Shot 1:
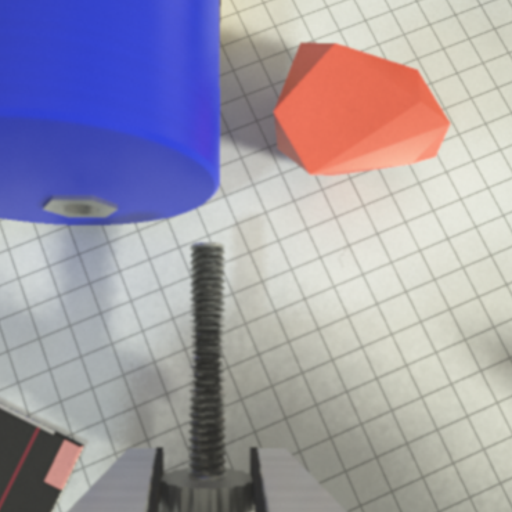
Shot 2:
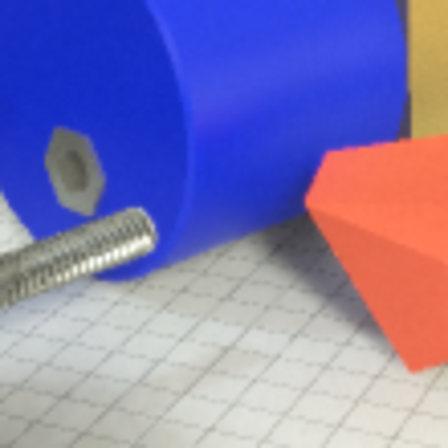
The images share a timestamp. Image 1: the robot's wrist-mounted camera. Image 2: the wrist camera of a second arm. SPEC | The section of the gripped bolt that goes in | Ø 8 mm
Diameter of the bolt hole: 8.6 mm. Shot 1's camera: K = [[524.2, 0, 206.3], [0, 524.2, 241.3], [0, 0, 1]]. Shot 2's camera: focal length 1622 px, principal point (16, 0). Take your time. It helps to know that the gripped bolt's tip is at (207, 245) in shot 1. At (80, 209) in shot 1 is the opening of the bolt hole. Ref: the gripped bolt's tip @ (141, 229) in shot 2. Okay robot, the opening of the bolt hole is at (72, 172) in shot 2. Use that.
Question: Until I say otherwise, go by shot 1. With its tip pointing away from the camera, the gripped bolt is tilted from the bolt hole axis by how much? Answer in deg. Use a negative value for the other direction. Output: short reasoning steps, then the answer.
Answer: Tip at (207, 245)
50 mm back along its center line: (207, 487)
If it were straight, that would be at (207, 487)
The difference has a component of 0.1 px farther from the camera
At about 1.38 px/mm, that's 0.1 / 1.38 = 0.1 mm
Its rear end leans asin(0.1 / 50) = 0° that way
Answer: 0
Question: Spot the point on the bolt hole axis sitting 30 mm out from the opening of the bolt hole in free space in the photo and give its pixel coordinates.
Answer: (73, 345)
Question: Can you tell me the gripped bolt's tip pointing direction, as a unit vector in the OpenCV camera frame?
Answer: [0.00, -0.98, 0.21]
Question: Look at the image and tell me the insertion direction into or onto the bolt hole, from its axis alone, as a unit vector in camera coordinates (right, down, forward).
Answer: [0.00, -0.98, 0.21]
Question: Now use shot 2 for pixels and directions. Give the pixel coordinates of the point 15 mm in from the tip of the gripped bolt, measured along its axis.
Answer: (67, 257)
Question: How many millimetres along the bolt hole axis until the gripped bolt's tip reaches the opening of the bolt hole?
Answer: 8.2 mm
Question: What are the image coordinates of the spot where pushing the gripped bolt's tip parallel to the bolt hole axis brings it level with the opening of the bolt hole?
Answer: (180, 215)
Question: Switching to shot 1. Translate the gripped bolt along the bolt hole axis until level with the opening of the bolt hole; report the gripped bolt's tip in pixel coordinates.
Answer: (207, 209)
